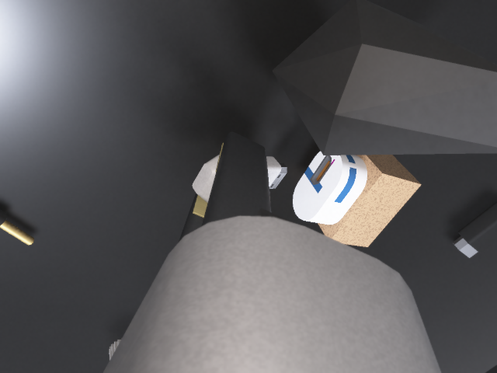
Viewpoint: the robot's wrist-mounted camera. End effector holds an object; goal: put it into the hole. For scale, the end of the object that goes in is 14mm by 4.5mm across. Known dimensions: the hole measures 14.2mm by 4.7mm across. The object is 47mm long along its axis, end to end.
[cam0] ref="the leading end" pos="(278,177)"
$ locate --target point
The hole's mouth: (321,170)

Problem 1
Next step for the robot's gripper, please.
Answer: Swing the object's back end 8.3° up in the image and 18.6° away from the camera, pivoting on its leading end. Turn it 3.4° counterclockwise, as seen from its back end. Move the object 7.9 mm up in the image and 9.5 mm towards the camera. Then guide it straight in.
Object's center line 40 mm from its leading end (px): (215,178)
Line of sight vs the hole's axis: 50.2°
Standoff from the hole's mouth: 16.2 mm
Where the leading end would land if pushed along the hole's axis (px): (305,183)
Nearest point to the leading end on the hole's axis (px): (294,163)
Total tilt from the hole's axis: 20.3°
